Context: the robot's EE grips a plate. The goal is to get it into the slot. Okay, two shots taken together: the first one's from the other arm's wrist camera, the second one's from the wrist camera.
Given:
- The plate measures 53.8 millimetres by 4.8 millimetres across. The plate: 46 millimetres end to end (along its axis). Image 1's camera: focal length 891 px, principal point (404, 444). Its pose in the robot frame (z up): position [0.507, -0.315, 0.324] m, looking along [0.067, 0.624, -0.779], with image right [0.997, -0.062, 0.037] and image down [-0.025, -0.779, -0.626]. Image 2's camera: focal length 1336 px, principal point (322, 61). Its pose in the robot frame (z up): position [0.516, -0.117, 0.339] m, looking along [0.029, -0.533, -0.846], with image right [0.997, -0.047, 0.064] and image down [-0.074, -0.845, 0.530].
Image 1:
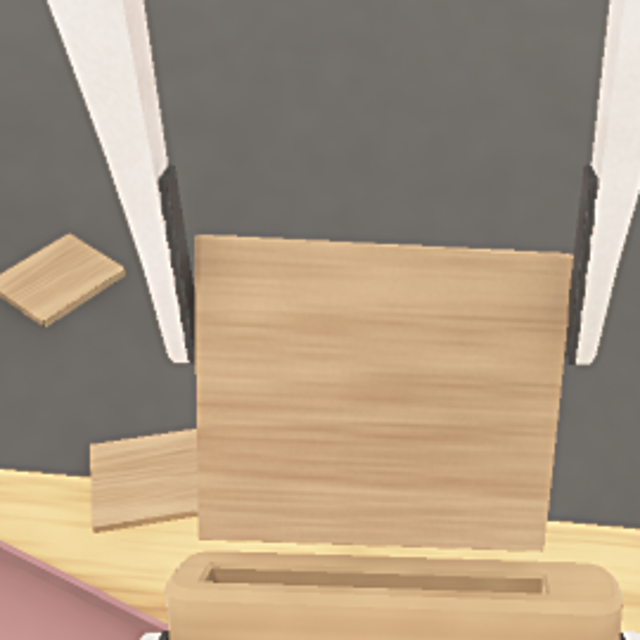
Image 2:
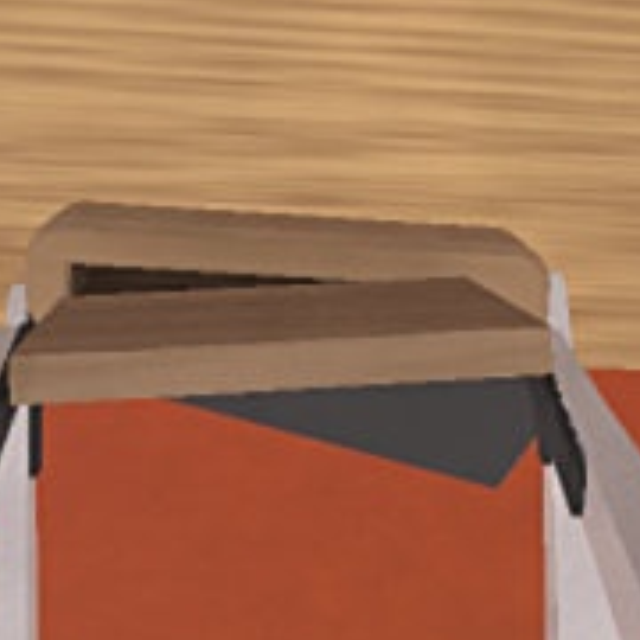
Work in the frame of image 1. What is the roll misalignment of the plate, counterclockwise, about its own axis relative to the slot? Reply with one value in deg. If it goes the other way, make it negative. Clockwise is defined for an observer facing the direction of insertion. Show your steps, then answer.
Across its leading end, its midline runs from (201, 534) to (541, 546)
Matched to the slot, that would run from (205, 527) to (543, 553)
So it's rolled about 6° counterclockwise
Answer: 6
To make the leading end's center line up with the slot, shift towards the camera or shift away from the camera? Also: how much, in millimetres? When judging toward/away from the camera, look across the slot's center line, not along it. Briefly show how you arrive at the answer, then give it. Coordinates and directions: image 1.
Leading end at (372, 540), slot at (373, 577)
Gap along the axis ≈ 6.6 mm
Pushed straight in, it lands at (373, 577)
Its miss has a component of 0.1 px away from the camera
Scale that way ≈ 3.0 px/mm
Offset = 0.1 / 3.0 = 0.0 mm
Answer: 0.0 mm
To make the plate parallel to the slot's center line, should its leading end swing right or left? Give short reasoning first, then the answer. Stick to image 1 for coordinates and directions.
Leading end at (372, 540)
30 mm back along its center line: (381, 353)
If it were straight, that would be at (370, 355)
The difference has a component of 11.2 px right
At about 6.77 px/mm, that's 11.2 / 6.77 = 1.7 mm
Its rear end leans asin(1.7 / 30) = 3° that way, so its leading end points left
Answer: Right
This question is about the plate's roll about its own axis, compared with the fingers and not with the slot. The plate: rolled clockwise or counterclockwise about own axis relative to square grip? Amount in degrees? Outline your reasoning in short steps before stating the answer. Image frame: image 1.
Across its leading end, its midline runs from (201, 534) to (541, 546)
Square in the fingers, that would run from (202, 531) to (542, 549)
So it's rolled about 3° counterclockwise
Answer: Counterclockwise, 3°
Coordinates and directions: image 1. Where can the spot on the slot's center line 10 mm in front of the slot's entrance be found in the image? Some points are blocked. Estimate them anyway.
(372, 520)
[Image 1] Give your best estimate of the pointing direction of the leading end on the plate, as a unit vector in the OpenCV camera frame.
[-0.05, 0.96, 0.28]
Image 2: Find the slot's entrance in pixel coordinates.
(266, 295)
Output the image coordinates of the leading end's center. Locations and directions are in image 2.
(266, 304)
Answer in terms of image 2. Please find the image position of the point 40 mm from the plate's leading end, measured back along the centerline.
(282, 355)
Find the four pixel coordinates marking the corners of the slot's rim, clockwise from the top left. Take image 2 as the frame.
(70, 263), (464, 288), (461, 326), (67, 302)
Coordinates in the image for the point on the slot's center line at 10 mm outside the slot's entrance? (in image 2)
(266, 310)
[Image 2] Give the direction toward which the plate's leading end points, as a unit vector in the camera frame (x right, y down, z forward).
[-0.08, 0.05, 1.00]
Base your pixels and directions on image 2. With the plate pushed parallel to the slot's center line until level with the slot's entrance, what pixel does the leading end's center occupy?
(266, 295)
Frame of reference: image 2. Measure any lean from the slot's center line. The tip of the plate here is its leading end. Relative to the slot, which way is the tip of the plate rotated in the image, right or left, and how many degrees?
Left, 3 degrees
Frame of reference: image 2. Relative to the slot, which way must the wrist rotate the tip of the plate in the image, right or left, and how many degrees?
Right, 3 degrees
